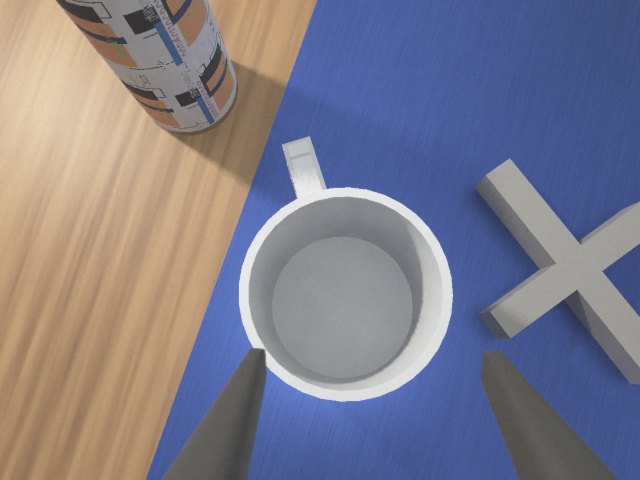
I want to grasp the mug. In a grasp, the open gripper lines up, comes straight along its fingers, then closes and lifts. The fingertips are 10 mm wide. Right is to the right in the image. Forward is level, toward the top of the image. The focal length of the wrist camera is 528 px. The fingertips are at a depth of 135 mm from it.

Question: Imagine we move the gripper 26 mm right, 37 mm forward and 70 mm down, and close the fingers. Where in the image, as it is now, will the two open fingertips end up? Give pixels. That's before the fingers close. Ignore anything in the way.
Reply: [356, 260] and [495, 261]

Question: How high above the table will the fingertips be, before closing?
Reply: 60 mm

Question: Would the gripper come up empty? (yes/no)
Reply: no
